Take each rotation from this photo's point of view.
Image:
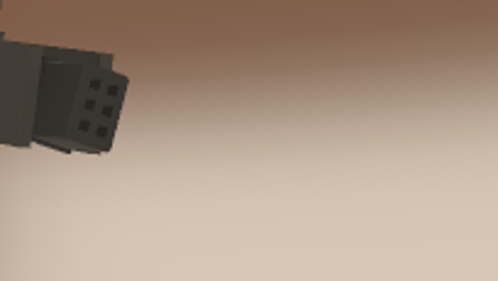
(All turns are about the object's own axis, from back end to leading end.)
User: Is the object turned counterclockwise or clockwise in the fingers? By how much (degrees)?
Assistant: clockwise, 12 degrees
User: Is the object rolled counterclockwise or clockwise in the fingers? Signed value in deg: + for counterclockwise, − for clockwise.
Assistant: -12
